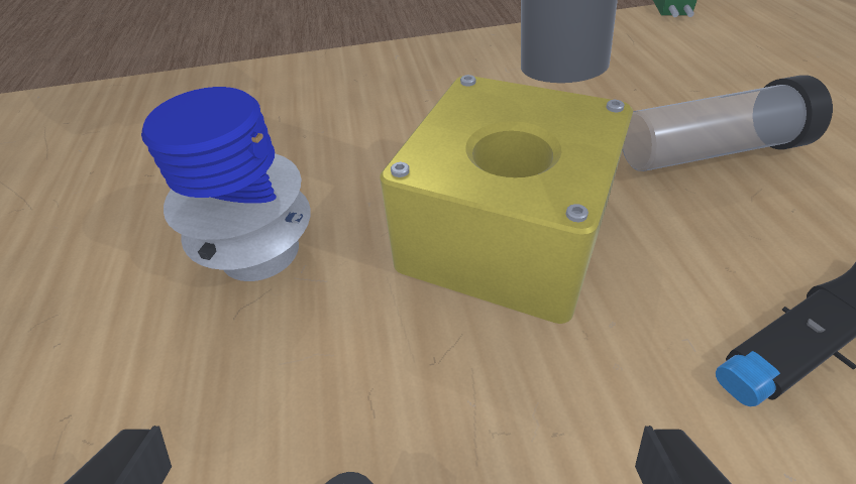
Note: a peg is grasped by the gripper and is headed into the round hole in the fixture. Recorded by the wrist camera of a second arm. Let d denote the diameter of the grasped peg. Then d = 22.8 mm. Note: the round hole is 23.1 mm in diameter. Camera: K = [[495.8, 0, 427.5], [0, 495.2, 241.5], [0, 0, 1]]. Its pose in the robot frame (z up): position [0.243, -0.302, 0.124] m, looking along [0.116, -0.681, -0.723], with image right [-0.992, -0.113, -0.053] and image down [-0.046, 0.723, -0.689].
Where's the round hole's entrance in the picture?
(513, 147)

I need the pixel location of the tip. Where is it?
(564, 64)

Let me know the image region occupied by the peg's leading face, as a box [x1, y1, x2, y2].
[520, 47, 609, 83]

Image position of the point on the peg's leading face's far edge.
(565, 48)

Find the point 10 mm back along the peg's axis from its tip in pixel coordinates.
(566, 25)

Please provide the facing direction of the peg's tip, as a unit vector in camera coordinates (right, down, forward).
[0.12, 0.75, 0.66]

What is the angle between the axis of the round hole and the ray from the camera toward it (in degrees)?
54

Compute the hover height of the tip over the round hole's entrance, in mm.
20.5

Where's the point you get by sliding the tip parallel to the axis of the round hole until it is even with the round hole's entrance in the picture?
(554, 129)

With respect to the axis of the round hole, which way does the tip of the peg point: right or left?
right

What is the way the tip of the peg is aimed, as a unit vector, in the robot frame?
[-0.08, 0.08, -0.99]

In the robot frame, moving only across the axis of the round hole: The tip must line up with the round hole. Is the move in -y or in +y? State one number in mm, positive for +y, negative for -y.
9.4

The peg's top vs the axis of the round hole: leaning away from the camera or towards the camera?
away

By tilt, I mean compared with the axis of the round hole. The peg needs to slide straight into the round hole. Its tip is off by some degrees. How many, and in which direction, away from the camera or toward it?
4 degrees, toward the camera.

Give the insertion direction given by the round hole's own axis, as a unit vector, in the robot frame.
[0.00, 0.00, -1.00]

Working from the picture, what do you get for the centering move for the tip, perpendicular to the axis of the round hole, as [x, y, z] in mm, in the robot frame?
[12.0, 9.4, 0.0]

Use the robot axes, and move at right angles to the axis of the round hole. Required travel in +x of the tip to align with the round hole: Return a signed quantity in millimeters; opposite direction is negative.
12.0

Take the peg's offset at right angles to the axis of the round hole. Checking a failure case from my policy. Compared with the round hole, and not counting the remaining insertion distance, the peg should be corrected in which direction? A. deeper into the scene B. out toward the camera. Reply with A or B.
B

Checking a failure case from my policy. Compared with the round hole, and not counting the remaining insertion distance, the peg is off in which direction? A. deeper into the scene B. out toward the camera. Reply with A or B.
A
